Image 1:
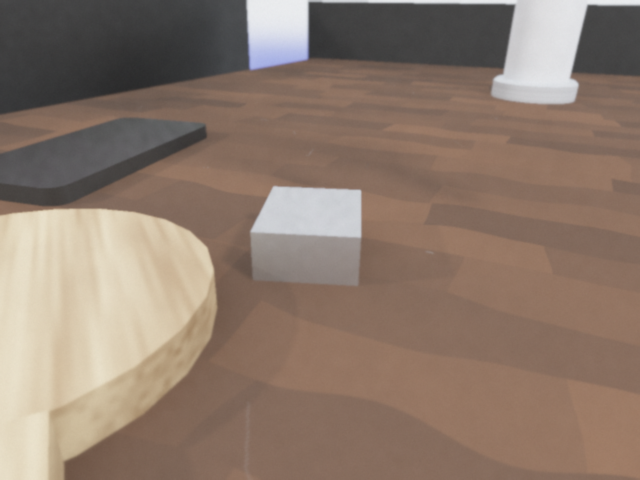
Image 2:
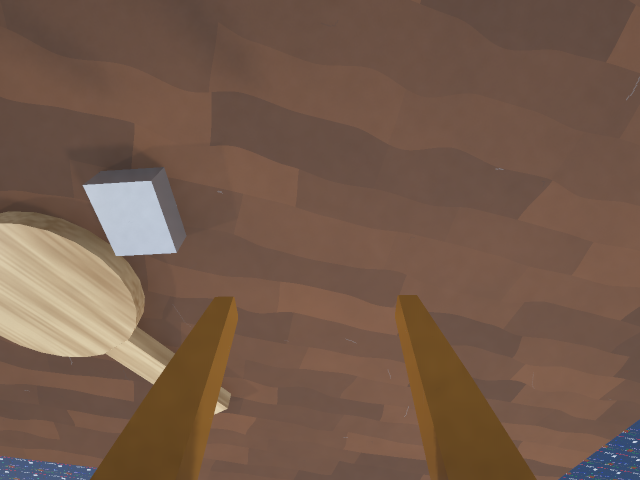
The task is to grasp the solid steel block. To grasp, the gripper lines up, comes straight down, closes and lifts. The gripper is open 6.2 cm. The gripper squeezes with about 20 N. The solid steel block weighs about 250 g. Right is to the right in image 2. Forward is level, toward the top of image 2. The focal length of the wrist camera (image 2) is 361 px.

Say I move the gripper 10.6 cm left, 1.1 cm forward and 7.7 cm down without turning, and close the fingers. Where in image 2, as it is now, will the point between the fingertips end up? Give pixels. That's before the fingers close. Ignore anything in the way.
(124, 190)

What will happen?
It's held firmly, and lifts cleanly.
